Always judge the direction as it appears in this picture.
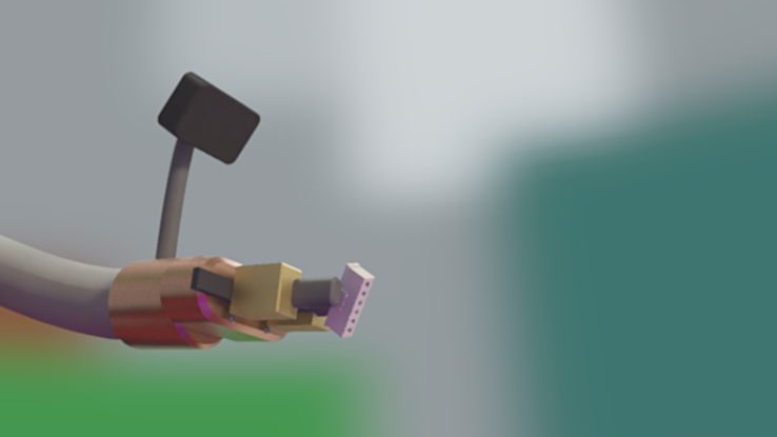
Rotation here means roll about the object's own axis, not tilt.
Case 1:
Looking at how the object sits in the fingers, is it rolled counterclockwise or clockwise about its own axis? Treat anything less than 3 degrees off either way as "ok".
counterclockwise
